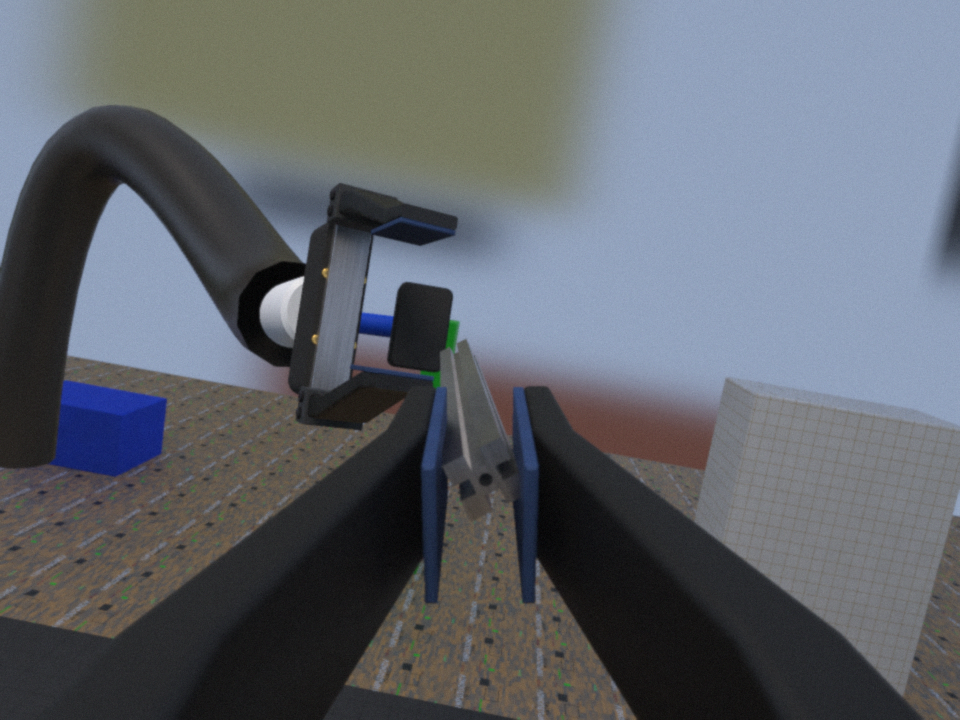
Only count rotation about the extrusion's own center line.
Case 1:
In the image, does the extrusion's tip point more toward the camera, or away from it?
away
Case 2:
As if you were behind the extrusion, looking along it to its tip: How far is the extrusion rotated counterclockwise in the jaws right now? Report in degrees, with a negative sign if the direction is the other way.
26
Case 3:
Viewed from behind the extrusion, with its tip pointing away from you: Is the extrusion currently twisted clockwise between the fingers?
no
